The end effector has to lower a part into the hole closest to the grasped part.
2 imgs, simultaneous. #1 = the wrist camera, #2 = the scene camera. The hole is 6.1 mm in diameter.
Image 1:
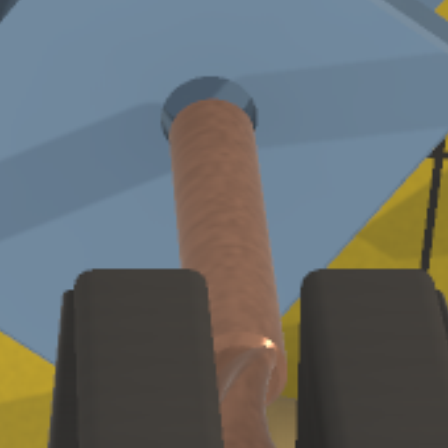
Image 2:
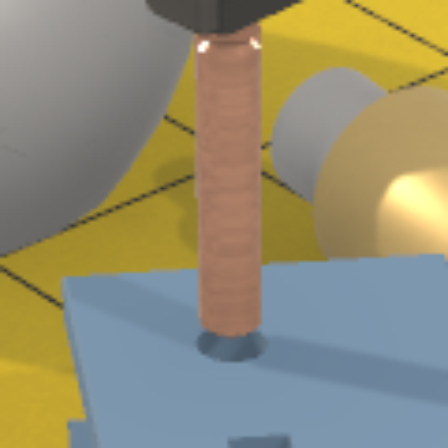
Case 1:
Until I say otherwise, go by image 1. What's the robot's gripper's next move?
It's lined up and straight, so guide it straight in.
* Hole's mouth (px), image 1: [209, 118]
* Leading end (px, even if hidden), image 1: [211, 132]
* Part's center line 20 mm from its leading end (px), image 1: [232, 317]
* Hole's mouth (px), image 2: [232, 343]
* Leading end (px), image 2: [230, 324]
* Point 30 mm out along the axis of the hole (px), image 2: [229, 6]
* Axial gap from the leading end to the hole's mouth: 1.9 mm
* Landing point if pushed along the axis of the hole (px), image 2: [230, 343]
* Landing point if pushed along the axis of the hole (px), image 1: [209, 116]
